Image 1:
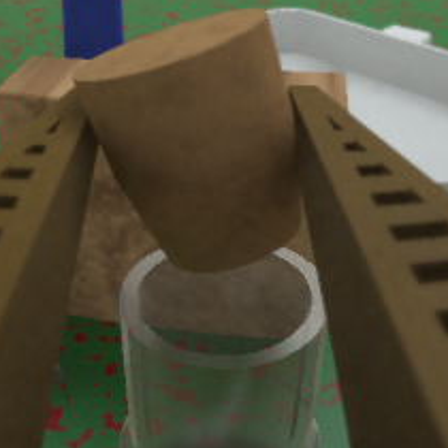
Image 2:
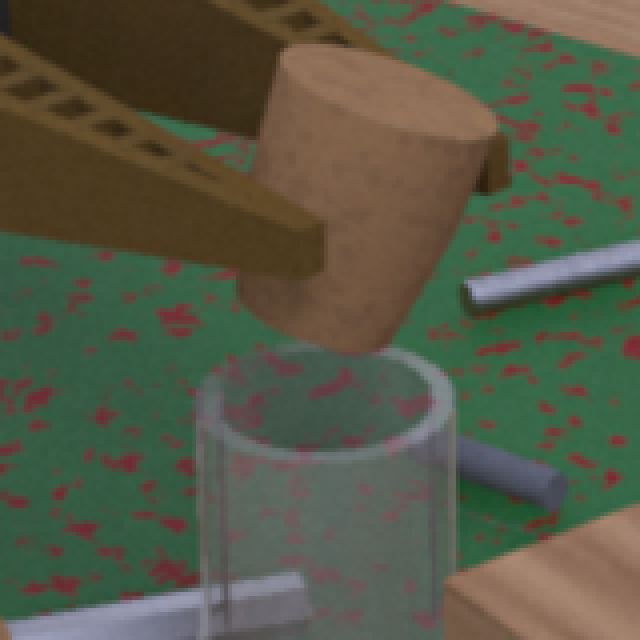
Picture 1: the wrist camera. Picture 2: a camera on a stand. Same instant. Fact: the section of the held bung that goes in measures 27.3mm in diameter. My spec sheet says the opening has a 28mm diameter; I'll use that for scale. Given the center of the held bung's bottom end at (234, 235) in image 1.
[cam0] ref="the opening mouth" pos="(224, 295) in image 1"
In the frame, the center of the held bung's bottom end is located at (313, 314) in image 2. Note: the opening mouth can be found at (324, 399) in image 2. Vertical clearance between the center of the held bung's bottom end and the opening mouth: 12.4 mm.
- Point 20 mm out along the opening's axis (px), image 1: (226, 192)
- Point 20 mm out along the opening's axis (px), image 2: (321, 257)
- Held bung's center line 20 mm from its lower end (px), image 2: (362, 172)
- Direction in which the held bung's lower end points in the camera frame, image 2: [-0.31, 0.93, 0.19]
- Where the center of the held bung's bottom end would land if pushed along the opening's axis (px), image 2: (316, 401)
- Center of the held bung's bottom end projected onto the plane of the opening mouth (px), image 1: (232, 296)

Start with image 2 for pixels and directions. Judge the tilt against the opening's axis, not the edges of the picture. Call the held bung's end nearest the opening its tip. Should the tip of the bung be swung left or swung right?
It should be swung right.

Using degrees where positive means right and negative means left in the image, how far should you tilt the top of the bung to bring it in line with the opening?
-19°

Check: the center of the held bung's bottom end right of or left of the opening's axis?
Left

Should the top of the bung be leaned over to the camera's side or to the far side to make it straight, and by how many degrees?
To the camera's side, 6 degrees.

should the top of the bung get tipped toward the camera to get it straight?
yes

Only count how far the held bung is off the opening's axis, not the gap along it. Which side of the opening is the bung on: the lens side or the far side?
the lens side

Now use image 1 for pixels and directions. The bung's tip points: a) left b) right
b

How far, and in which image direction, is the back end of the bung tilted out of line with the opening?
18° to the left

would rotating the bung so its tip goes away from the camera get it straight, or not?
yes

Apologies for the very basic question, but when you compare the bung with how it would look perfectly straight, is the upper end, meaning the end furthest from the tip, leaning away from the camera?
Yes

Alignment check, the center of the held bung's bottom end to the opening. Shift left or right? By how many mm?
Left, 1 mm

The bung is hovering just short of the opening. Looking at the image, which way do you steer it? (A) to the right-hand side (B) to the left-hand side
B
